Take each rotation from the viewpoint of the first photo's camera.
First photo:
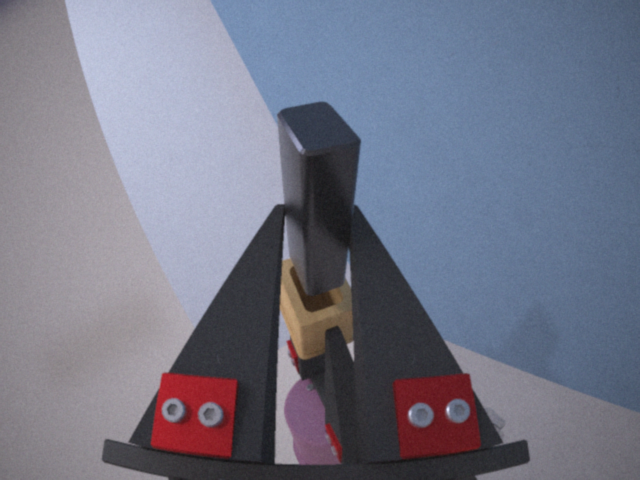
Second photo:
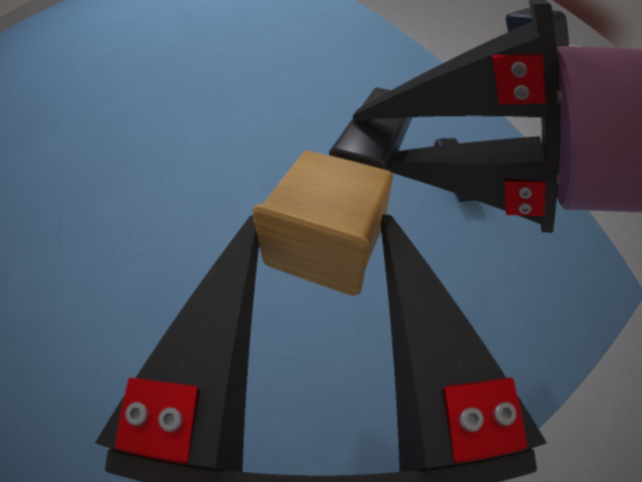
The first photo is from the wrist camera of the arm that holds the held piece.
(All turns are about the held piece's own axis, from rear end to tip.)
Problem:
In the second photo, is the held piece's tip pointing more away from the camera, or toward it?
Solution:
toward
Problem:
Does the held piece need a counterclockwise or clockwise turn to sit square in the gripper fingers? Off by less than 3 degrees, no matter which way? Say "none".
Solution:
clockwise
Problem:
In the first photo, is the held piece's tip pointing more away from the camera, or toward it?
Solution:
away
